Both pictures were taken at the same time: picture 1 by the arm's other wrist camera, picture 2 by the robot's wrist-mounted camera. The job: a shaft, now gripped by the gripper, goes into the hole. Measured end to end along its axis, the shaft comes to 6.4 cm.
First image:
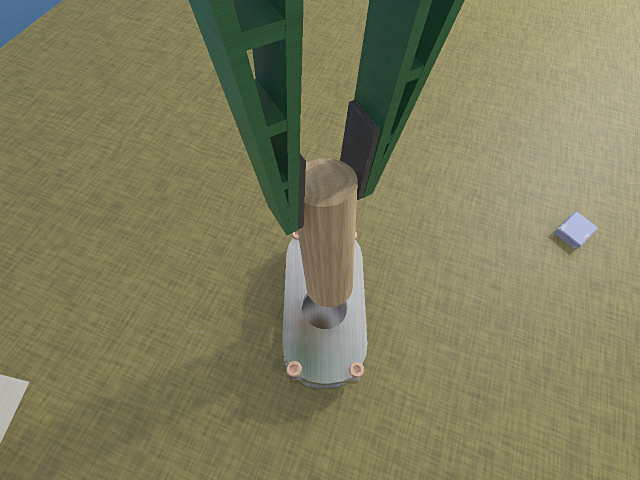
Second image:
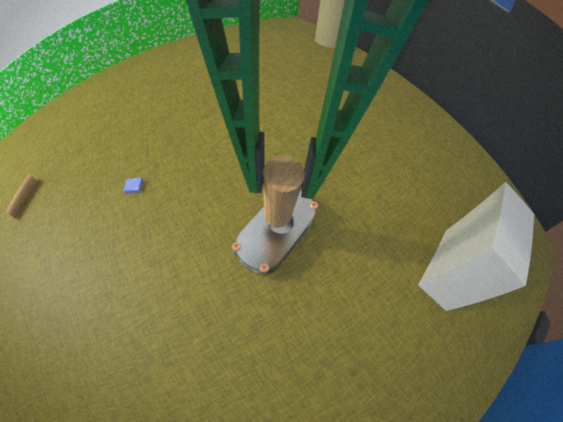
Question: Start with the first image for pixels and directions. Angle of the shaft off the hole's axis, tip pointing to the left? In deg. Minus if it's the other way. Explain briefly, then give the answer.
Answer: Tip at x=329, y=286
50 mm back along its center line: x=325, y=211
If it were straight, that would be at x=341, y=227
The difference has a component of 19.3 px to the left
At about 3.09 px/mm, that's 19.3 / 3.09 = 6.2 mm
Its top leans asin(6.2 / 50) = 7° that way, so its tip points to the right
So: -7
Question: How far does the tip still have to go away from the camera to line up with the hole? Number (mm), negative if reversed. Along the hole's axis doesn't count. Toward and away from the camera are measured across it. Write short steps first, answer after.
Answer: The first image: tip at x=329, y=286, hole at x=324, y=306
The second image: tip at x=277, y=214, hole at x=281, y=221
Let g be the gap along the axis, d the offset away from the first image's camera, and s the offset to the right in the first image
s ≈ 0.3 mm
In the first image it looks 9.0 mm out along the axis: 0.33 g + 0.94 d = 9.0
In the second image it looks 4.6 mm out along the axis: 0.44 g - 0.67 d + 0.59 s = 4.6
Solving: g = 16.1 mm, d = 3.9 mm
So: -3.9
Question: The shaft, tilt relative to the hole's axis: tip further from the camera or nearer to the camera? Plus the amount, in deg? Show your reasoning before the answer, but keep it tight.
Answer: Tip at x=329, y=286
50 mm back along its center line: x=325, y=211
If it were straight, that would be at x=341, y=227
The difference has a component of 13.9 px further from the camera
At about 2.62 px/mm, that's 13.9 / 2.62 = 5.3 mm
Its top leans asin(5.3 / 50) = 6° that way, so its tip points nearer to the camera
So: nearer, 6 deg
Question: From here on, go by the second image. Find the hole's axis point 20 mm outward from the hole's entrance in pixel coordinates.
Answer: x=282, y=208
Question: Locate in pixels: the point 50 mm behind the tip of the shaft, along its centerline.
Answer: x=282, y=185
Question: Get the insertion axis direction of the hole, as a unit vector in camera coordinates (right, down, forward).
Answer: [-0.06, 0.48, 0.88]
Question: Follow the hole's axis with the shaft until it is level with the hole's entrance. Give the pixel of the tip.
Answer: x=277, y=223
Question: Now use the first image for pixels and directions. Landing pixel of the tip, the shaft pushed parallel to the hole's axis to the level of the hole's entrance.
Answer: x=326, y=298
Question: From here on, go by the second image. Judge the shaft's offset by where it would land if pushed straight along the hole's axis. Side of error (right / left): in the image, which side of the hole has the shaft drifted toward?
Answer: Left
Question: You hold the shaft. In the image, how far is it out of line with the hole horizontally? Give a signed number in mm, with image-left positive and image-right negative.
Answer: +2.9 mm
